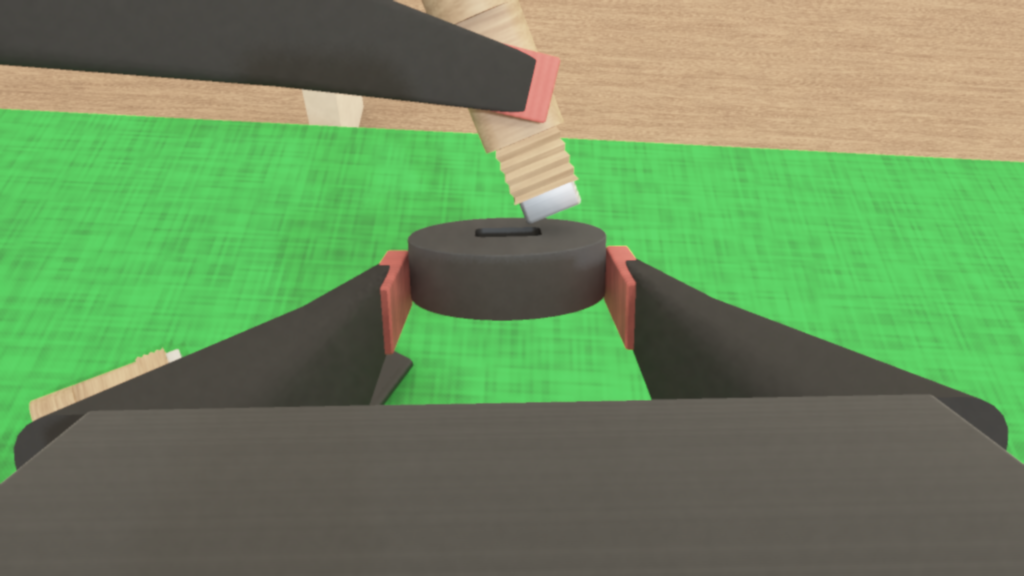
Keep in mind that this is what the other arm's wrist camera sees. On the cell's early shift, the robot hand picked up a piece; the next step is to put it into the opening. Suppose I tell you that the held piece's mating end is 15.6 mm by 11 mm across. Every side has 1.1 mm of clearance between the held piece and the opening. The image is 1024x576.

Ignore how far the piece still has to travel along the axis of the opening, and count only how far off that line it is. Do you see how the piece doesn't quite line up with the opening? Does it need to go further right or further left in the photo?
It needs to go further left.
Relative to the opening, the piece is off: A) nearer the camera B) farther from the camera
B
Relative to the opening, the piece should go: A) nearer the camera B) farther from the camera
A
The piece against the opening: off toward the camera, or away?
away
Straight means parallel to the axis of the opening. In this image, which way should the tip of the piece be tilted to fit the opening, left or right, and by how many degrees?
Left, 21 degrees
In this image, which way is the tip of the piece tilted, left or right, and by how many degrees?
Right, 21 degrees
